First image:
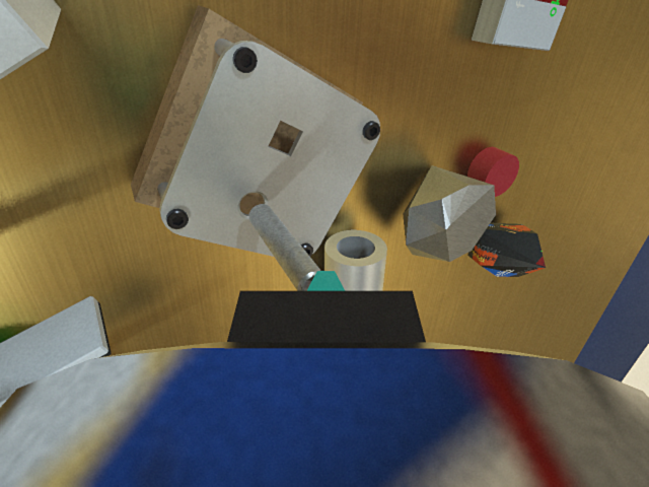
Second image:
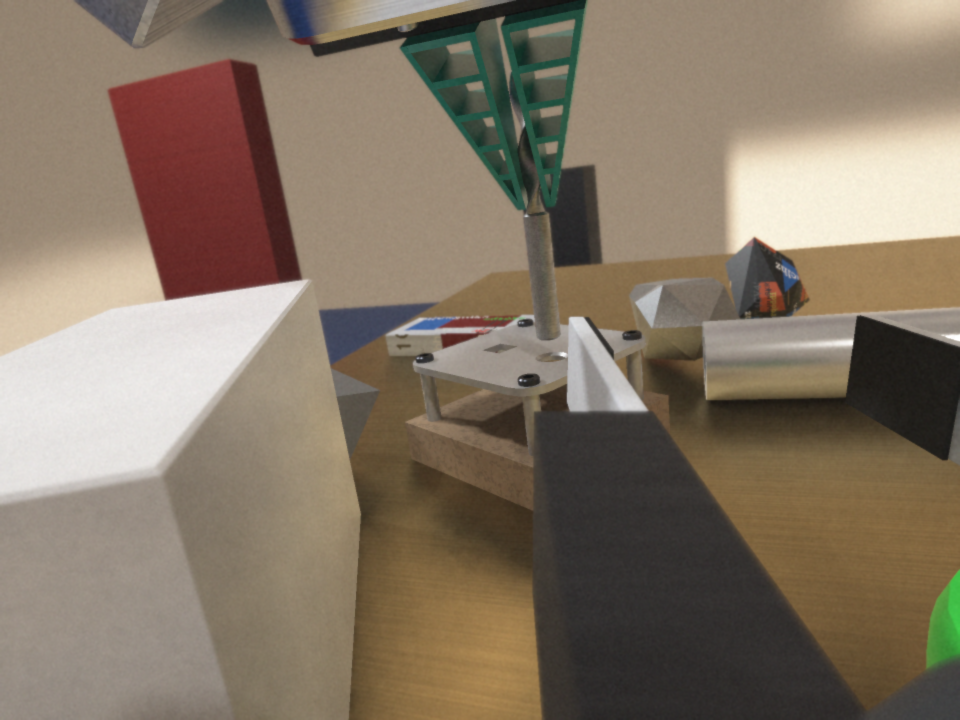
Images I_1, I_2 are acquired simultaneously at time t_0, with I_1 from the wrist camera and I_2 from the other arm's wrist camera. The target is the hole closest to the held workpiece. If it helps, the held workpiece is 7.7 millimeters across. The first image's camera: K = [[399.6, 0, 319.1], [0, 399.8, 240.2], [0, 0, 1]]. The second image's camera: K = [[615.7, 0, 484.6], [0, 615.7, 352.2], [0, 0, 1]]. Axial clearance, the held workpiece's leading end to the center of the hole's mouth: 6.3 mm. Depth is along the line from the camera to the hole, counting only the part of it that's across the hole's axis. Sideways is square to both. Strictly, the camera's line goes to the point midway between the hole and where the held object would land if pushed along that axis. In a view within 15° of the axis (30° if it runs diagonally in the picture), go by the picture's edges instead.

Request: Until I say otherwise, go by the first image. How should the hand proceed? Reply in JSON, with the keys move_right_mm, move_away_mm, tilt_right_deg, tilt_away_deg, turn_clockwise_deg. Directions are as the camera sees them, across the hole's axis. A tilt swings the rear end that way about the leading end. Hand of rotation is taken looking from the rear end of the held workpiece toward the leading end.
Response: {"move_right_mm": -0.1, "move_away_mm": 0.3, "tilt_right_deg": 0, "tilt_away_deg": 0, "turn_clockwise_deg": 0}
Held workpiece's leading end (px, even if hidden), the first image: (259, 213)
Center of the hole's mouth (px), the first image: (253, 205)
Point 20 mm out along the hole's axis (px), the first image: (275, 236)
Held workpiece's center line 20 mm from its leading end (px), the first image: (284, 246)
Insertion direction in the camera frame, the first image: [-0.45, -0.51, 0.74]
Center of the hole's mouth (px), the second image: (551, 357)
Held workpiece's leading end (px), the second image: (548, 337)
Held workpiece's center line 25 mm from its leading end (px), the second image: (540, 258)
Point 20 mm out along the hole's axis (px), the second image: (545, 295)
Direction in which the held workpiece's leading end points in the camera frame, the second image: [0.13, 0.95, 0.27]
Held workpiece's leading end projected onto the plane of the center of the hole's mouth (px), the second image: (550, 357)
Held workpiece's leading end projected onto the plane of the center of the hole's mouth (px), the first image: (253, 205)
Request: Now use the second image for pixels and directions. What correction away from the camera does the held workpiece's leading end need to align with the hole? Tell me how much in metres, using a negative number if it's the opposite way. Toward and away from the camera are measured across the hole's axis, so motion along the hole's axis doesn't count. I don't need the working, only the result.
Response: -0.0001
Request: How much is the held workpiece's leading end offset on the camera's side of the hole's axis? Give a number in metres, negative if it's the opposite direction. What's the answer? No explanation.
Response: -0.0001
